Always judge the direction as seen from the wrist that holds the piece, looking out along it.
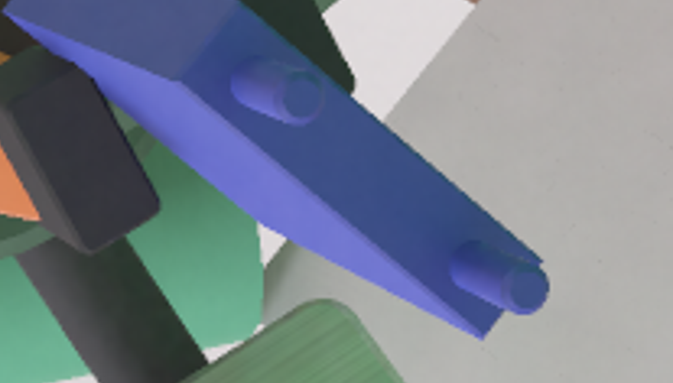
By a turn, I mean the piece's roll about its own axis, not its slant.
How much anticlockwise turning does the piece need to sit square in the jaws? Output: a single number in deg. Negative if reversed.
21
